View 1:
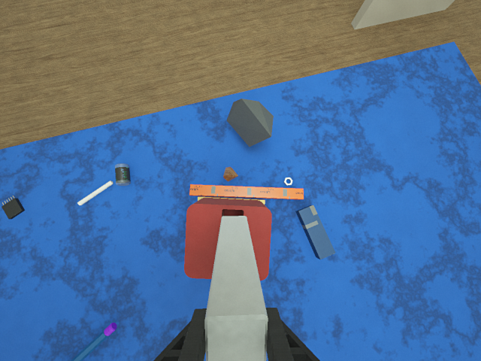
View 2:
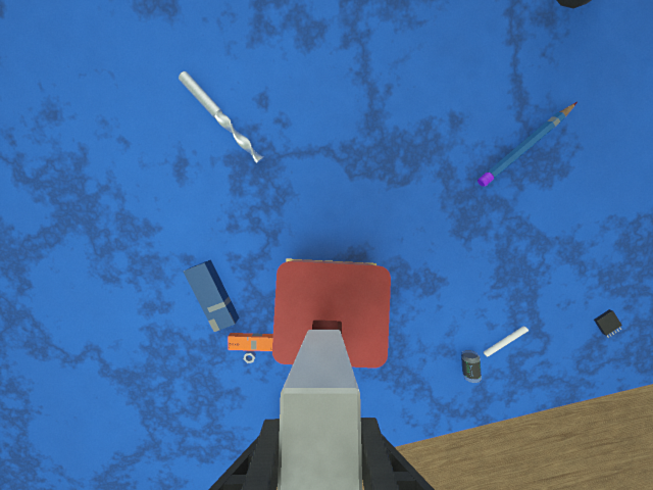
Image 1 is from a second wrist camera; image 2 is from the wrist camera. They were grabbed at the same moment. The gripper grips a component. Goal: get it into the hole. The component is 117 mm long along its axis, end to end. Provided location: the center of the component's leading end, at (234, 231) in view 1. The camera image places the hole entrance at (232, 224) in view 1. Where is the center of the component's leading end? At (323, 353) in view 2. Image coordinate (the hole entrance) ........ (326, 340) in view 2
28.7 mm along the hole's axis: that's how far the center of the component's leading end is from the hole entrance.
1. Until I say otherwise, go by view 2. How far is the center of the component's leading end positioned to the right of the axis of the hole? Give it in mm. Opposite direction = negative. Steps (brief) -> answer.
Tip at (323, 353), hole at (326, 340)
Gap along the axis ≈ 28.7 mm
Pushed straight in, it lands at (323, 340)
Its miss has a component of 3.0 px to the left
Scale that way ≈ 1.09 px/mm
Offset = 3.0 / 1.09 = 2.8 mm
So: -2.8
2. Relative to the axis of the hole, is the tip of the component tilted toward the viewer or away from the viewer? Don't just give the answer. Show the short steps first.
If it were straight, the component would be seen about 22° from end-on
It's seen about 14° from end-on
Its rear end leans 22 - 14 = 8° toward the viewer, so its tip points away from the viewer
So: away
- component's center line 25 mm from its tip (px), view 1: (234, 243)
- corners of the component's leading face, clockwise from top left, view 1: (222, 216), (245, 216), (245, 245), (222, 245)
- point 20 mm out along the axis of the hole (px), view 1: (231, 228)
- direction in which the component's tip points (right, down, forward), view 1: [-0.04, -0.17, 0.98]
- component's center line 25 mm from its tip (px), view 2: (323, 362)
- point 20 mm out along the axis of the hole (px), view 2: (327, 349)
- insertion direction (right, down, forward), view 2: [-0.02, 0.03, 1.00]
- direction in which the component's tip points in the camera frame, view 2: [0.00, 0.18, 0.98]
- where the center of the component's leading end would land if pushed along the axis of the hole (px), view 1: (234, 224)
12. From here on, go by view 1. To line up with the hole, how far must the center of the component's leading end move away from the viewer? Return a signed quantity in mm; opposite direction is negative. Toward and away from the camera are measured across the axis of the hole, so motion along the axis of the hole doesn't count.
-0.1
